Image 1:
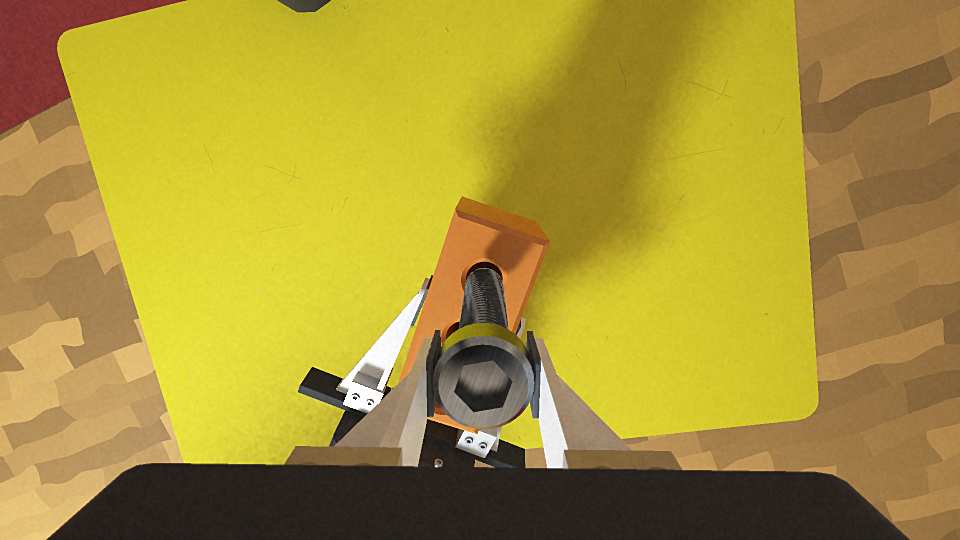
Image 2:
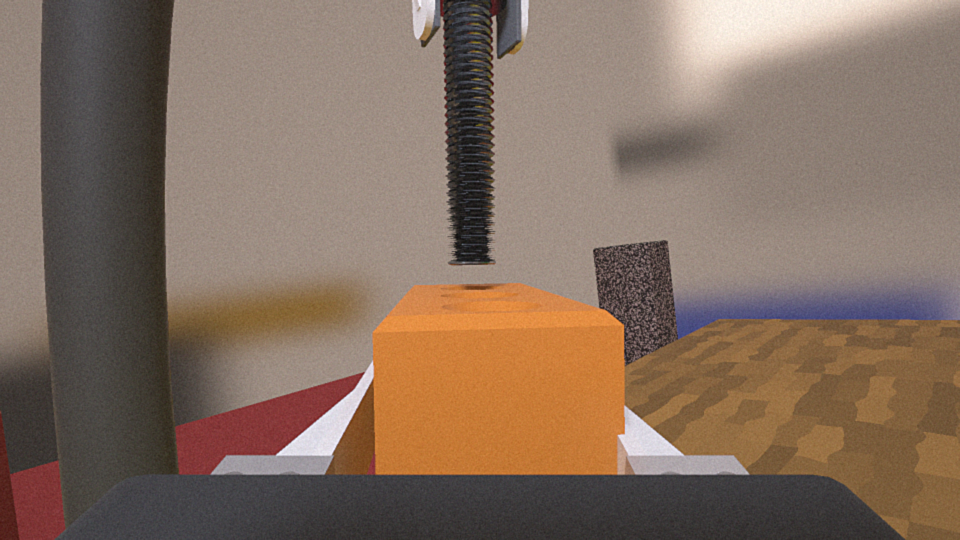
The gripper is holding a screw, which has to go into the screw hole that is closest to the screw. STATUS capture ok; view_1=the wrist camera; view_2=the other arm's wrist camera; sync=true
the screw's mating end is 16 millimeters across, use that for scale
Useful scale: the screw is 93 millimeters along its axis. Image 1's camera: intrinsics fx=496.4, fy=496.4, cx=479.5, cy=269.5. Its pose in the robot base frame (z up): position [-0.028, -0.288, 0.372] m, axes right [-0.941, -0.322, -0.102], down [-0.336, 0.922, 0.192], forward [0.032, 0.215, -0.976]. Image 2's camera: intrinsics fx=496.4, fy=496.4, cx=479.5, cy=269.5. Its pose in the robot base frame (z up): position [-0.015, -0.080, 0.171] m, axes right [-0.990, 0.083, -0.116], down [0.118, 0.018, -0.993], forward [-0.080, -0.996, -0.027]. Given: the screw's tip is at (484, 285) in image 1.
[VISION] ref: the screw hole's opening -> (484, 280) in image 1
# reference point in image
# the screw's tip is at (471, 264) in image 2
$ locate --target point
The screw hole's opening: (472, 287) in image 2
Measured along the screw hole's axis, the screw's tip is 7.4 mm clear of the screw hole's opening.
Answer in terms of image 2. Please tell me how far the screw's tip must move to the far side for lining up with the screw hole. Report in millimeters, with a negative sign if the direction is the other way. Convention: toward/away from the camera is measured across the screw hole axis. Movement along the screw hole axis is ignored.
0
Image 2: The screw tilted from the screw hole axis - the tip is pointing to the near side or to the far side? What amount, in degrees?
0°
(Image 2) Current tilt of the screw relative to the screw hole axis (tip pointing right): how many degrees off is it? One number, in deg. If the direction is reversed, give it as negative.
0
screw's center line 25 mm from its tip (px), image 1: (484, 302)
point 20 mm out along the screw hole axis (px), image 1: (484, 293)
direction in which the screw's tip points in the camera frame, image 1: [0.01, -0.23, 0.97]
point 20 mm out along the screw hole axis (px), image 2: (471, 225)
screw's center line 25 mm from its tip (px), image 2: (470, 185)
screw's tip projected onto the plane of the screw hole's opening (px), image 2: (472, 287)
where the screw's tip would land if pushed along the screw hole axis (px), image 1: (484, 280)
